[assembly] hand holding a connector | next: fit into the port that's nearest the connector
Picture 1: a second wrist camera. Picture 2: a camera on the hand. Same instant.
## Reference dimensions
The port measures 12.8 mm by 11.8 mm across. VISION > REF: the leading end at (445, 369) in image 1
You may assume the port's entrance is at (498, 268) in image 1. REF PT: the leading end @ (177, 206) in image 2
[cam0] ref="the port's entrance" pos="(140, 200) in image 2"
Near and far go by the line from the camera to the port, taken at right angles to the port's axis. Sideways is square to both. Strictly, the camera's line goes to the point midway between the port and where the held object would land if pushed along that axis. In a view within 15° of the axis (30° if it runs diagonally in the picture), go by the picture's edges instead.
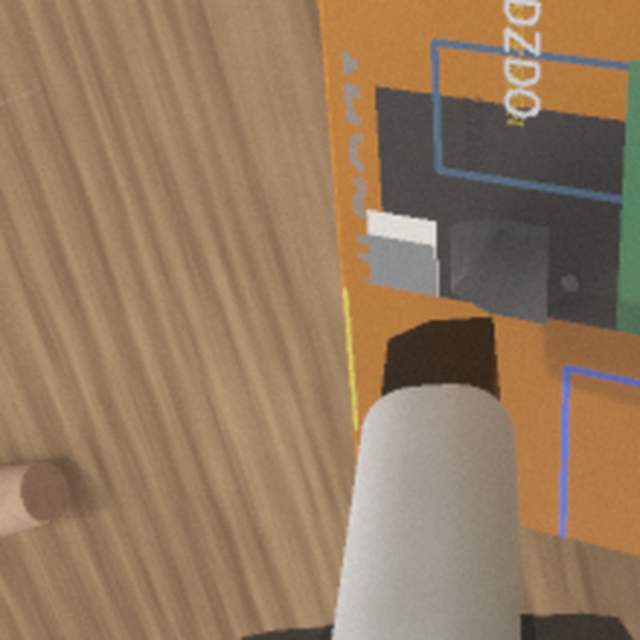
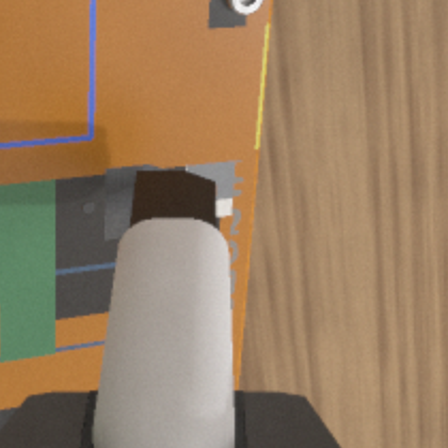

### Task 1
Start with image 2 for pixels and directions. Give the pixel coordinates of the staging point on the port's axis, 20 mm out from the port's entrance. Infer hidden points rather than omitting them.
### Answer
(182, 259)
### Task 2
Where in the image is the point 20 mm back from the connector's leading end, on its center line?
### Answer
(173, 283)
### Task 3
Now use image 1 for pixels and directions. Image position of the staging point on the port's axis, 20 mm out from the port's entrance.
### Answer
(430, 361)
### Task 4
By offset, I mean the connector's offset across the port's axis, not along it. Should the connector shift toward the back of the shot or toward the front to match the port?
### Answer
Toward the front
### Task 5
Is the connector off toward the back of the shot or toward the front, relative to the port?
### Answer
Toward the back
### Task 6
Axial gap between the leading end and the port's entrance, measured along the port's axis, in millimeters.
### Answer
13.6 mm
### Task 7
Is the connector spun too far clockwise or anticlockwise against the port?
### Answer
anticlockwise
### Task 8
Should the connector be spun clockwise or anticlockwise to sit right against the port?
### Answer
clockwise
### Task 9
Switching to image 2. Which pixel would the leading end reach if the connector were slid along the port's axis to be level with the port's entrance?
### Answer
(148, 169)
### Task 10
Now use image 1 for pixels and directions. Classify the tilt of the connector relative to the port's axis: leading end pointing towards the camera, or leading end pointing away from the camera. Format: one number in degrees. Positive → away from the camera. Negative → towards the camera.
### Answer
+15
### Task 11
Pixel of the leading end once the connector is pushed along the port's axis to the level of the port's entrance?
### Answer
(489, 306)
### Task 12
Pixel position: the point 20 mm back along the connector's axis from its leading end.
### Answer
(439, 473)
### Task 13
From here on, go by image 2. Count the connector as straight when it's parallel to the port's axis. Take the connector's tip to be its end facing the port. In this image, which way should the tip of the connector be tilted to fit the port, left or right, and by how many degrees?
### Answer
Left, 20 degrees
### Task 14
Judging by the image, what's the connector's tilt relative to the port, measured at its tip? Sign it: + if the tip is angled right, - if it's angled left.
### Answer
20°
